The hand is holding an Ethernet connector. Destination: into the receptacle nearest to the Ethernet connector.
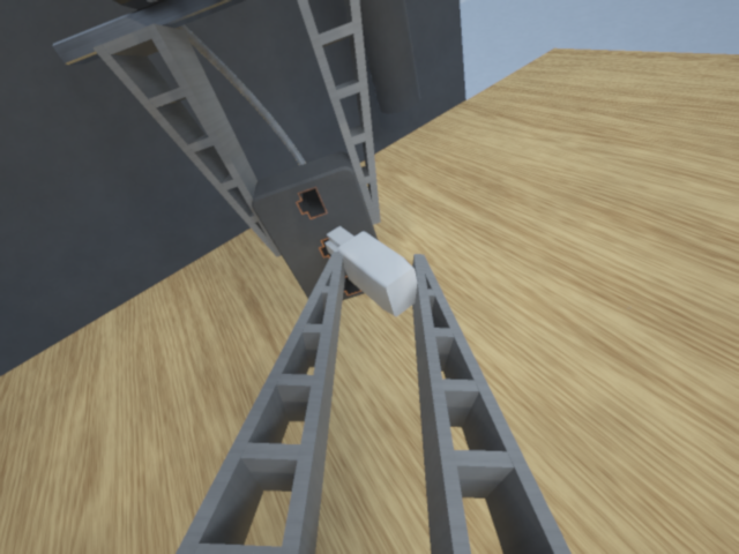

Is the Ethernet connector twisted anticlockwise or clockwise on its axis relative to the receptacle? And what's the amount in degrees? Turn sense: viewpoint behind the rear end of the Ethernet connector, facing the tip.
Clockwise, 2°
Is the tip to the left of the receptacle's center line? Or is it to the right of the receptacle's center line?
Right
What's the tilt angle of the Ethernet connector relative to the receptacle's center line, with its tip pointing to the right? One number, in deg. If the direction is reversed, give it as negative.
-26
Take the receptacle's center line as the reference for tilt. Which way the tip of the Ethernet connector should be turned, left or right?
It should be turned to the right.
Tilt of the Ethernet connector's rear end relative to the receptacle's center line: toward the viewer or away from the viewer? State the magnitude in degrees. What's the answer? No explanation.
Toward, 5°
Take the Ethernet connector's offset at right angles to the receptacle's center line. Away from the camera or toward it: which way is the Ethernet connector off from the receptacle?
toward
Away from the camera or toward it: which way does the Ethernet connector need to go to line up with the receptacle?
away
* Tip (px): (337, 240)
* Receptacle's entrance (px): (333, 248)
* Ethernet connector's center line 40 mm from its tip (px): (395, 286)
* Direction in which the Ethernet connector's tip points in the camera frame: [-0.57, -0.45, 0.69]
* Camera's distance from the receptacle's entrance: 15.1 cm
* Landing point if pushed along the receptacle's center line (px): (336, 233)
